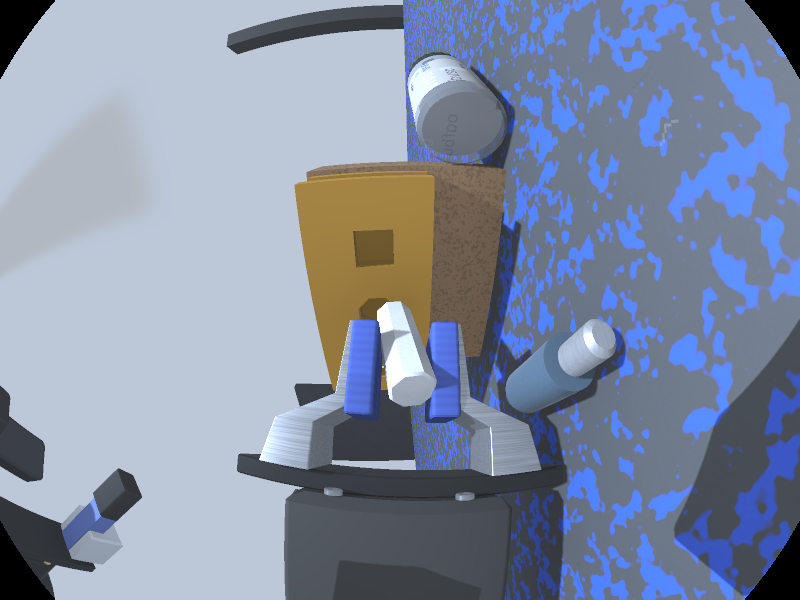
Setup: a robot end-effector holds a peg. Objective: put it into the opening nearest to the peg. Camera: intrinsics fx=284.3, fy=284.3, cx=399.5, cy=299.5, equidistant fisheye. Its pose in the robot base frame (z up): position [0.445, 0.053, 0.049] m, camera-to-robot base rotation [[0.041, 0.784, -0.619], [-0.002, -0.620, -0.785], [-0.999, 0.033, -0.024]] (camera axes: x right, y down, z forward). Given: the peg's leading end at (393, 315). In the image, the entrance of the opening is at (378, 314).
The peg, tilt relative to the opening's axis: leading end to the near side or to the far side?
Far side
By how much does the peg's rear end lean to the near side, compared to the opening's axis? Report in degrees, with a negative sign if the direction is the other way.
4
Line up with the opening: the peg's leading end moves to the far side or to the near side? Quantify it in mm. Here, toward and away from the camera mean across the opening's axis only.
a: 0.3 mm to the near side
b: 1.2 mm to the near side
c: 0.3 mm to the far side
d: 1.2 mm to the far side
d
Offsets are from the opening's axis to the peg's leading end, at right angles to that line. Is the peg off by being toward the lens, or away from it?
Toward the lens, 1.2 mm.
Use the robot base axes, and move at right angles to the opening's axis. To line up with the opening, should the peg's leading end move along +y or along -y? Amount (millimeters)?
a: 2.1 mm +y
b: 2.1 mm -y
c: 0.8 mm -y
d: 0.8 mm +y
c
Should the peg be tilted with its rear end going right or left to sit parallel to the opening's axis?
Left
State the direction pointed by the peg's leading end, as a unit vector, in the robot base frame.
[-0.90, -0.42, 0.11]
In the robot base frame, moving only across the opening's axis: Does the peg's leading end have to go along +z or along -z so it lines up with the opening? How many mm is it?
6.0 mm +z
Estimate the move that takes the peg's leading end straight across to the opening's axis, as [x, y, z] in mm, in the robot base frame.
[0.3, -0.8, 6.0]
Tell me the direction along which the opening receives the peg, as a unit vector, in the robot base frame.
[-0.94, -0.35, 0.00]
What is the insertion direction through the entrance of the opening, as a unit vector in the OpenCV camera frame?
[-0.04, -0.52, 0.86]
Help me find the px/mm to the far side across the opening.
2.1
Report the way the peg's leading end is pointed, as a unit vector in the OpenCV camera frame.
[-0.15, -0.45, 0.88]
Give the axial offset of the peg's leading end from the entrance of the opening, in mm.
2.3
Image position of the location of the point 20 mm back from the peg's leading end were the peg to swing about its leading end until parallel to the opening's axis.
(394, 349)
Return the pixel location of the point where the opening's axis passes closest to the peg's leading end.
(378, 317)
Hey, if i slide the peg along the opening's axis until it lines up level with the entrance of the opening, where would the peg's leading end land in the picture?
(393, 312)
